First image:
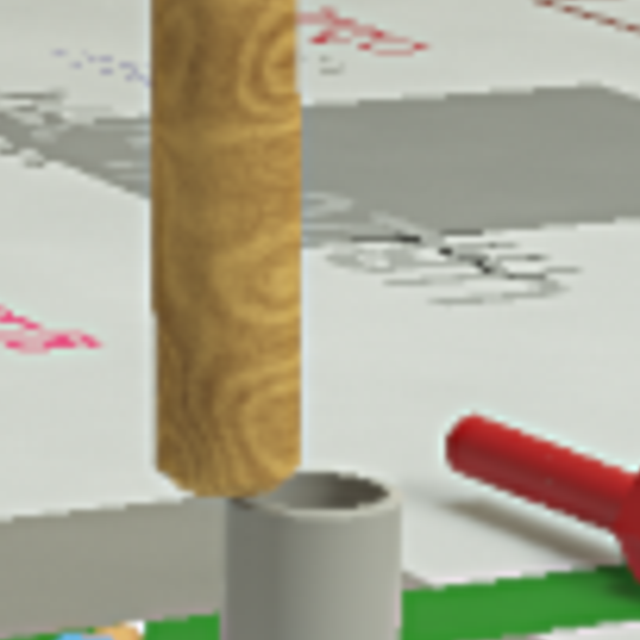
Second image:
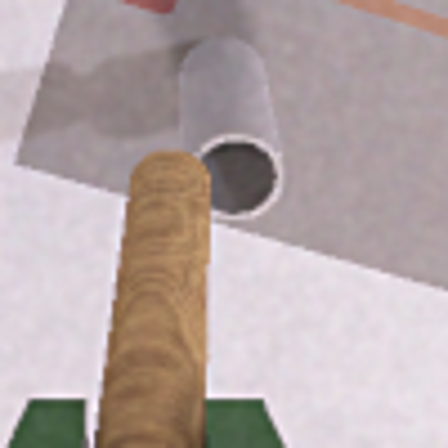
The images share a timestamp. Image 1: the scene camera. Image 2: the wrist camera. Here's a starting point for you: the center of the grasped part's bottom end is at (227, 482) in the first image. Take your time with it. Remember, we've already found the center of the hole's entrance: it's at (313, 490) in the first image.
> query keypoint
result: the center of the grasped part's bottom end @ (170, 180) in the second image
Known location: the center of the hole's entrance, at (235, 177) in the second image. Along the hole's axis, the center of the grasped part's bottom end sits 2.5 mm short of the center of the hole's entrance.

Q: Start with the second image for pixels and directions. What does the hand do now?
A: Swing the grasped part's rear end 3° right, pivoting on its leading end. Shift the grasped part 11.1 mm right and 1.8 mm farther from the camera. Then guide it straight in.
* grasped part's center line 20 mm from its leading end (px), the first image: (226, 277)
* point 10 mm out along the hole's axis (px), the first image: (316, 389)
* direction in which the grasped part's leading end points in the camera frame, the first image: [0.01, 0.99, 0.13]
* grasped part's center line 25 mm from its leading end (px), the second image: (164, 254)
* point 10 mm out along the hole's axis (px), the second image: (238, 205)
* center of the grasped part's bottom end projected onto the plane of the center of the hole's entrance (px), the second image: (170, 173)
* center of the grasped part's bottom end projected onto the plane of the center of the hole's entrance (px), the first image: (226, 509)
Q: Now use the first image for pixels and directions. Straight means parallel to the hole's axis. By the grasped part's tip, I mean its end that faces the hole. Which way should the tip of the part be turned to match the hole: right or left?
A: Left
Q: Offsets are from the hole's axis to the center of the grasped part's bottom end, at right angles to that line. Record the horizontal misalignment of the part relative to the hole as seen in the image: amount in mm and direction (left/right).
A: 8.2 mm left
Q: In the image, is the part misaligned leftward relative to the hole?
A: Yes
